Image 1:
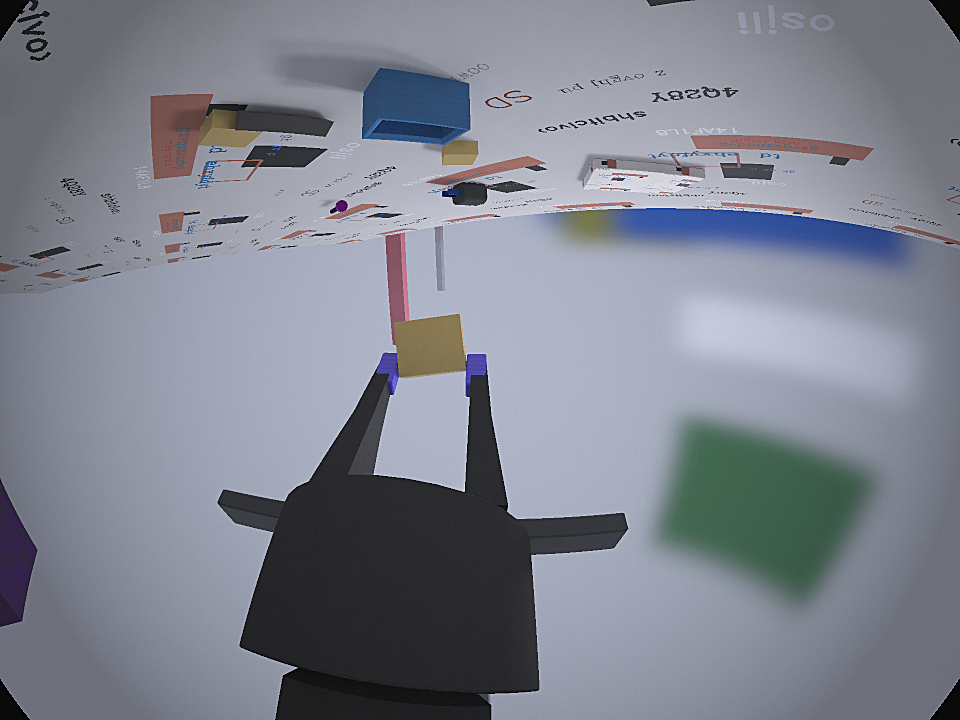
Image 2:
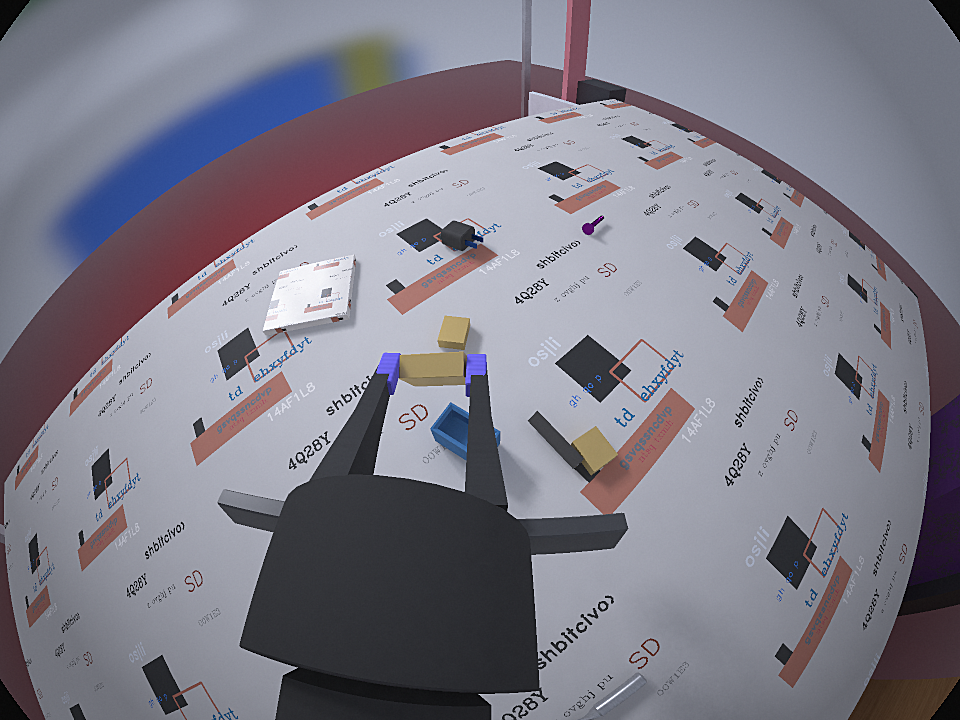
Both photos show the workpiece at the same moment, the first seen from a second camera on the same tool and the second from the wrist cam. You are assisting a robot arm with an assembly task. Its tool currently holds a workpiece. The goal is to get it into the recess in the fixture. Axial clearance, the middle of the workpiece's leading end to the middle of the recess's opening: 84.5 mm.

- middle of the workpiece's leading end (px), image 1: (428, 320)
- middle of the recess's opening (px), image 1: (415, 132)
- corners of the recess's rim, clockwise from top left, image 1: (383, 122), (459, 130), (441, 142), (371, 136)
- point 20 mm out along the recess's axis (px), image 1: (415, 174)
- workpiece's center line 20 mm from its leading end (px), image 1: (433, 367)
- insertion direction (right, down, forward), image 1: [-0.03, -0.96, -0.27]
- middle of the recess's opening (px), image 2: (465, 430)
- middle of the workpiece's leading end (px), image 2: (443, 375)
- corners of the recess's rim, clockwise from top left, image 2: (451, 408), (493, 432), (479, 453), (436, 427)
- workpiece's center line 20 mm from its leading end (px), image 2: (432, 366)
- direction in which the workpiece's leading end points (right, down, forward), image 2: [0.13, 0.21, 0.97]
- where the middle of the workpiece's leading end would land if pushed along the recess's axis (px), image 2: (459, 438)
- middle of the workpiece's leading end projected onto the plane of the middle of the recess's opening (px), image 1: (421, 127)

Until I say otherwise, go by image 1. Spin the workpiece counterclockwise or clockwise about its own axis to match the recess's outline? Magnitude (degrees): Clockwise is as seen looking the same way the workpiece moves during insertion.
clockwise, 32.7°

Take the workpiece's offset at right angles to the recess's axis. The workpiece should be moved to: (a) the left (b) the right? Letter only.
a

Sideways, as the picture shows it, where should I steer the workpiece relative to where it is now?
Further left

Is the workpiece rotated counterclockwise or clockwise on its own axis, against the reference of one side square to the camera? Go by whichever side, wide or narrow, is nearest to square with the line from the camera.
counterclockwise

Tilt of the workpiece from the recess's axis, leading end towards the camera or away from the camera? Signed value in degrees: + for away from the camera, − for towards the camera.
21.3

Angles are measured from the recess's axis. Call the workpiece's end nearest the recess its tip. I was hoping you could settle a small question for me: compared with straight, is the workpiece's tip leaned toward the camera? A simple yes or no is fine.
No

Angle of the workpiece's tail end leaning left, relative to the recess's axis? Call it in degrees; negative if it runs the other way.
-1.9

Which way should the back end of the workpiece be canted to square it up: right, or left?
It should be canted left.

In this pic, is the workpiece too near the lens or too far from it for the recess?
Too near

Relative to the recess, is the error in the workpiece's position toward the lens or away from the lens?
Toward the lens

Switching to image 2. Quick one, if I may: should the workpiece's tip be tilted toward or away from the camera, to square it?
Toward

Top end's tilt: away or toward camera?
toward
